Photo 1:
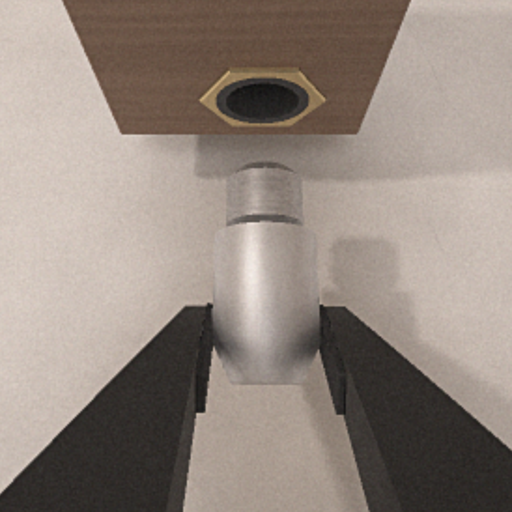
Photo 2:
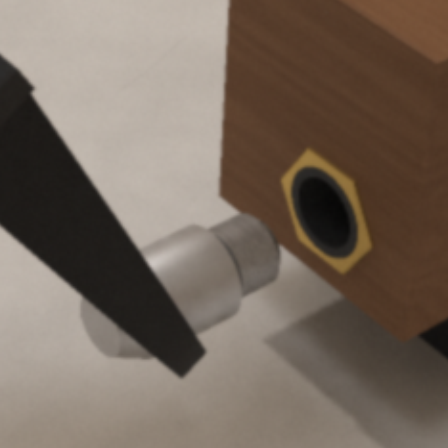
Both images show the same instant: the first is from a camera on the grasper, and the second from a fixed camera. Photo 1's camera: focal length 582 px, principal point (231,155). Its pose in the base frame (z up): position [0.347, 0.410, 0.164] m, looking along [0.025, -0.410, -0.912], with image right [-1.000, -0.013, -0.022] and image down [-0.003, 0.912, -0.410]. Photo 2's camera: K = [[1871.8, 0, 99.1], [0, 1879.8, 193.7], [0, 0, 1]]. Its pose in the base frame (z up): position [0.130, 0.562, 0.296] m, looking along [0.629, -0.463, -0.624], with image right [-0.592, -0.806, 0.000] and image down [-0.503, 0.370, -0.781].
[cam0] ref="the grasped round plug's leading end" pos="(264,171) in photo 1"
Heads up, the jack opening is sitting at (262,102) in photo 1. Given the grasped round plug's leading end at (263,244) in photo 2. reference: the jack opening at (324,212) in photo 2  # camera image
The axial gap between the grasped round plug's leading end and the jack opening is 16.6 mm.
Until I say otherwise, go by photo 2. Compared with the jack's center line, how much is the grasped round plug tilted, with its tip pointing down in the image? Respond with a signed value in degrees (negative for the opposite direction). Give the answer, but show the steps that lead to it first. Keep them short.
Tip at (263,244)
30 mm back along its center line: (145,303)
If it were straight, that would be at (145,303)
The difference has a component of 0.2 px down in the image
At about 5.16 px/mm, that's 0.2 / 5.16 = 0.0 mm
Its rear end leans asin(0.0 / 30) = 0° that way
Final answer: 0
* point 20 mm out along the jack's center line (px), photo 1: (263,187)
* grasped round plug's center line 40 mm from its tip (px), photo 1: (266,377)
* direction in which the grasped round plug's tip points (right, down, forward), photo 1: [0.01, -0.91, 0.41]
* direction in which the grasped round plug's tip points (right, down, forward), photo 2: [0.81, -0.37, 0.46]
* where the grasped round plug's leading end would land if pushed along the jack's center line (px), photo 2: (324,213)
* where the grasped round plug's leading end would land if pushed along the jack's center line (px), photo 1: (263,102)
